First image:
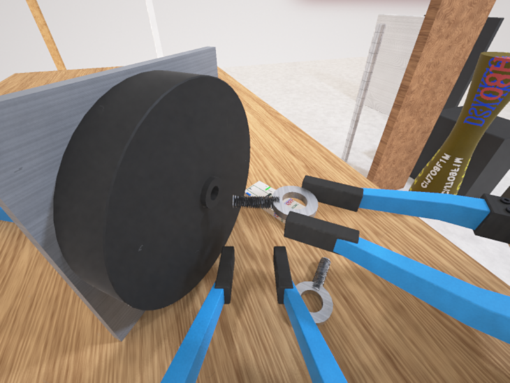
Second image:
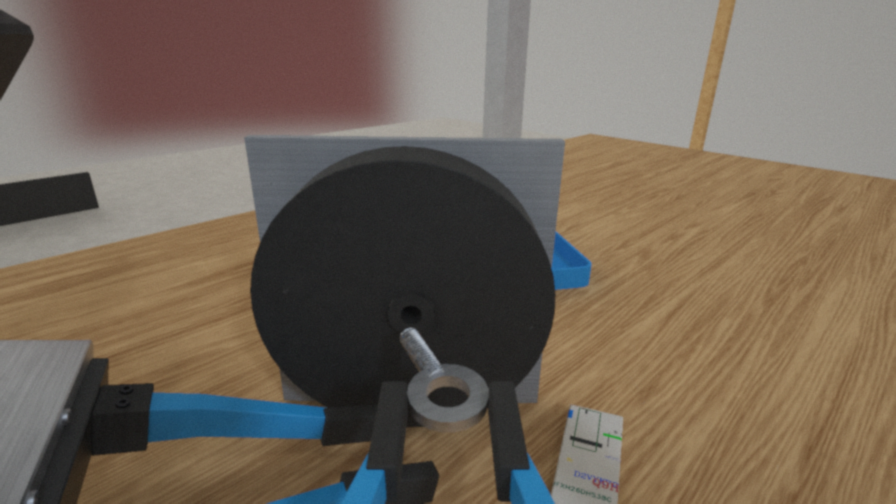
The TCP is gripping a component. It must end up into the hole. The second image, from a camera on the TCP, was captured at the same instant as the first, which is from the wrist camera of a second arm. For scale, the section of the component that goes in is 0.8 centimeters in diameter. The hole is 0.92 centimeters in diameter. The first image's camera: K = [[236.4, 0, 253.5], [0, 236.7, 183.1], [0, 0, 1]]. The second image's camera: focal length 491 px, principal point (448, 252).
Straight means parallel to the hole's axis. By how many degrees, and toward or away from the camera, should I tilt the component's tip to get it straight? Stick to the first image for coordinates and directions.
21 degrees, away from the camera.
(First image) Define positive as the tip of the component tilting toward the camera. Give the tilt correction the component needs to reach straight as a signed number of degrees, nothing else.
-21
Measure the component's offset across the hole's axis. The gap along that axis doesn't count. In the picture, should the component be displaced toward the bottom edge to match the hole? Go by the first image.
No
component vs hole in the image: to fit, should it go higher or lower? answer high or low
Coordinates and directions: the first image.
high
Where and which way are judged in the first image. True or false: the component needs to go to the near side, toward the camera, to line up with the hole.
True
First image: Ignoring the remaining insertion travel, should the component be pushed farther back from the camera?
No.
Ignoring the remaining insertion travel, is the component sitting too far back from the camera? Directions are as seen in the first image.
Yes.
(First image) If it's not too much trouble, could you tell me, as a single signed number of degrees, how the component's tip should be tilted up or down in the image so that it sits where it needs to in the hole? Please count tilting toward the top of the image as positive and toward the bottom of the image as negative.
+15°
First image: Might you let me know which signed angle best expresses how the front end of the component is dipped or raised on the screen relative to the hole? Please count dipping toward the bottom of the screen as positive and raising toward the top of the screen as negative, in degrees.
+15°
